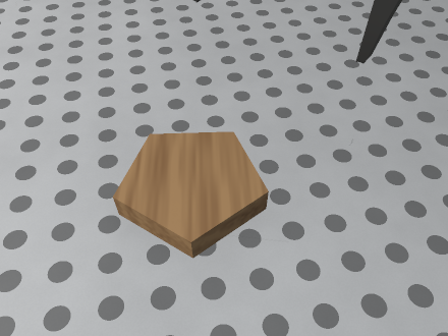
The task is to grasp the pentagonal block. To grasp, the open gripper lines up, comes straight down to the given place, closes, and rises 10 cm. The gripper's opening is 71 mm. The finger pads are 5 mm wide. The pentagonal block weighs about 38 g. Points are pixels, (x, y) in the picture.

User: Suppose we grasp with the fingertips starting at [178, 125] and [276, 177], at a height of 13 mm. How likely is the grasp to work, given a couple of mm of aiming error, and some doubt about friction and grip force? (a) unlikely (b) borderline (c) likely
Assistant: a
